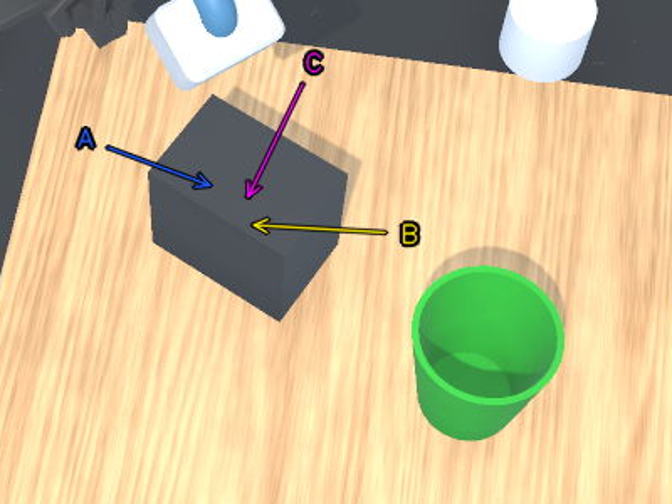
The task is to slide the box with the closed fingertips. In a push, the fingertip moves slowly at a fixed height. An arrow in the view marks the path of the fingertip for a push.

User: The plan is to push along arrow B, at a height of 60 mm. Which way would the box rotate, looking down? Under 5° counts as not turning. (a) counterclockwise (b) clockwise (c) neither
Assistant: b
